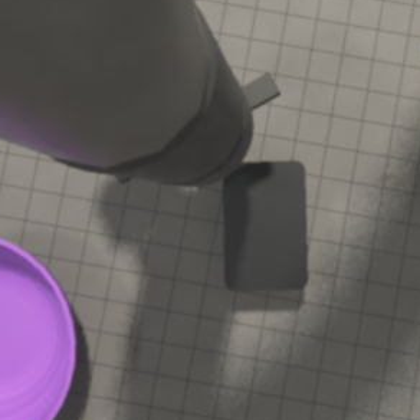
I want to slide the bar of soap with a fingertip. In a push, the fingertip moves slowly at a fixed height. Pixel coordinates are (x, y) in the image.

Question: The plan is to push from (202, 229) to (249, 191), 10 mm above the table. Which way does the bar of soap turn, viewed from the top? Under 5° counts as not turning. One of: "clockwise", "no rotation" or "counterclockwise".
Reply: clockwise
